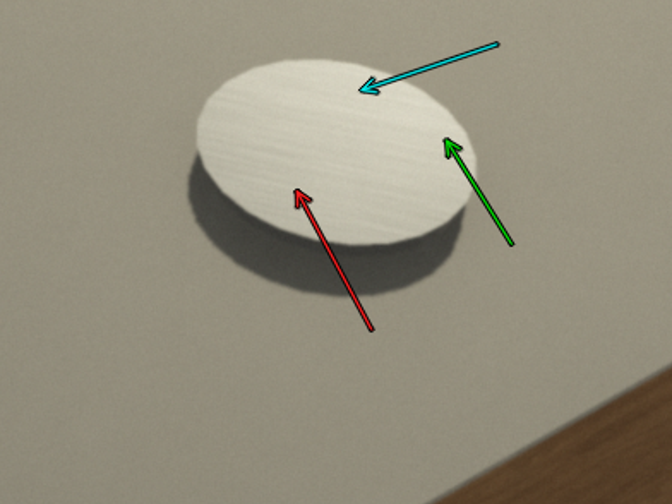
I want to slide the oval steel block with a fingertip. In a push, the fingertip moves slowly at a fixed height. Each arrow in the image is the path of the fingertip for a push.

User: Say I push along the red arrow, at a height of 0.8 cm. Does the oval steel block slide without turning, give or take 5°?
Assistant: No
